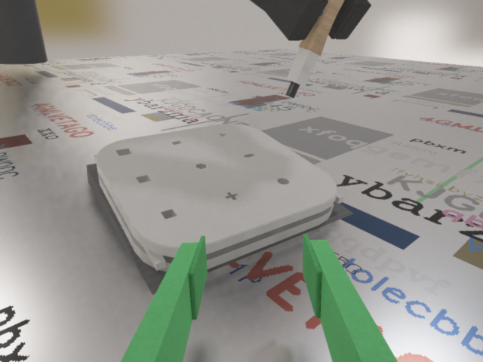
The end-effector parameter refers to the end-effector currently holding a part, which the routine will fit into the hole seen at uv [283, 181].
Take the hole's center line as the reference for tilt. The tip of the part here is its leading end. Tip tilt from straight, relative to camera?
14° toward the camera.
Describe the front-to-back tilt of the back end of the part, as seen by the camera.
Leaning away from the camera
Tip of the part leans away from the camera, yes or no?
No
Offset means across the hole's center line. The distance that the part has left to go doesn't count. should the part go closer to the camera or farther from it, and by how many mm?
closer to the camera, 38 mm
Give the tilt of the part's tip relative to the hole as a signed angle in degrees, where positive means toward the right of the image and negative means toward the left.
-14°
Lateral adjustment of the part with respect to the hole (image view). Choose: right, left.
Right
